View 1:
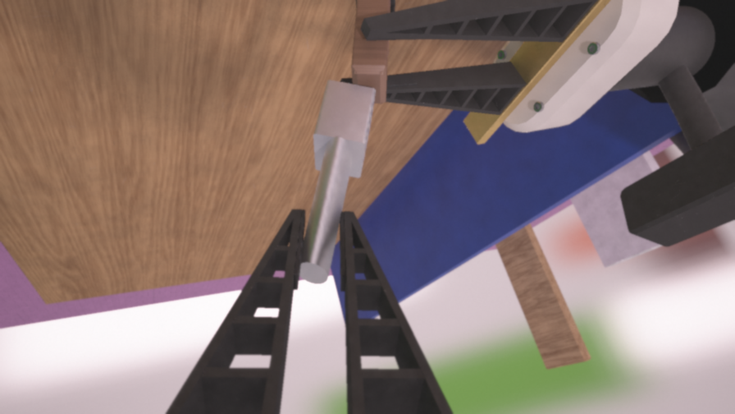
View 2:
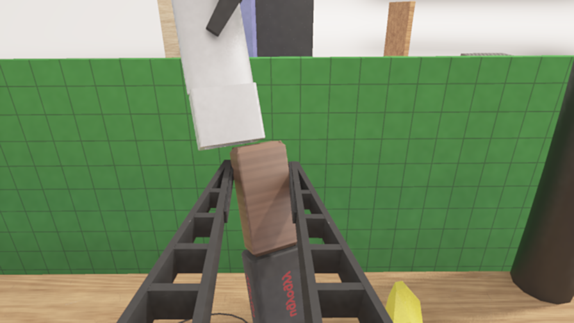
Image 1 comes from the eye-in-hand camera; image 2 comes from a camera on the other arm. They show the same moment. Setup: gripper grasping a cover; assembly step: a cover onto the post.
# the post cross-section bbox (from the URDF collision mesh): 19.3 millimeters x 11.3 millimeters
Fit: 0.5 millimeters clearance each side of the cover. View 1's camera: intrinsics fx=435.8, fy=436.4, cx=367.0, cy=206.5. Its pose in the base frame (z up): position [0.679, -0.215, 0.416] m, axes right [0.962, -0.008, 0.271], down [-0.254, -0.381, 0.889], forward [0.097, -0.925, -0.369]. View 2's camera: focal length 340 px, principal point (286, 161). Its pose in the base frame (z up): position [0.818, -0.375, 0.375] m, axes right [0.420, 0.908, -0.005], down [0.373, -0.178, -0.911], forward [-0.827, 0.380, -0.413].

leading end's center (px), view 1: (350, 105)
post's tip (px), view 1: (369, 89)
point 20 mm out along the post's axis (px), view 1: (365, 141)
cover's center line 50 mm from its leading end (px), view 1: (320, 238)
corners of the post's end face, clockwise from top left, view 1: (354, 71), (382, 72), (382, 105), (356, 104)
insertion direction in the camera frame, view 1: [0.06, -0.92, 0.38]
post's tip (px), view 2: (256, 144)
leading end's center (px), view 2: (231, 144)
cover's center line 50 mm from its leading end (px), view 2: (208, 17)
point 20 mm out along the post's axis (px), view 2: (248, 91)
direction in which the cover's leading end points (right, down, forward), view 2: [0.17, 0.99, 0.01]
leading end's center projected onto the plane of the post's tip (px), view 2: (231, 147)
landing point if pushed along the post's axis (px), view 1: (350, 103)
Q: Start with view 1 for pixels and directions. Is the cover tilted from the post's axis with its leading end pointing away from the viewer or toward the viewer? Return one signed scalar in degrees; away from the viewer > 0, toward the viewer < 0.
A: 0
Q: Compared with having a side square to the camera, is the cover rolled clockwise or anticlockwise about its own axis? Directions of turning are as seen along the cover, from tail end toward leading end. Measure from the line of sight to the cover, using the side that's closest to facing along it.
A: anticlockwise
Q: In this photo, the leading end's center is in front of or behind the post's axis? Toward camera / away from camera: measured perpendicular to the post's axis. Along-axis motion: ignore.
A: behind
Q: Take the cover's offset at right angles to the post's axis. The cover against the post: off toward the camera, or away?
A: away
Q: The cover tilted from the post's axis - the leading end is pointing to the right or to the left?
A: right
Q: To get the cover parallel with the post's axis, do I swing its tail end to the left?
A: no
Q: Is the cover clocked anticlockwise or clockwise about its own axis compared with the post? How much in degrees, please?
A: clockwise, 6 degrees
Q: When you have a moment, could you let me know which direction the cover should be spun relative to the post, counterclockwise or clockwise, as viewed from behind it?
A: Counterclockwise
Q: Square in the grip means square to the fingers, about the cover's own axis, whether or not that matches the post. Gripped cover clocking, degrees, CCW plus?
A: +2°
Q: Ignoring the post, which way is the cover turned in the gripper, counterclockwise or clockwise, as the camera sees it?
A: It's turned counterclockwise in the gripper.
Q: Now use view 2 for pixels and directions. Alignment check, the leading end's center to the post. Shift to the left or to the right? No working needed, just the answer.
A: right
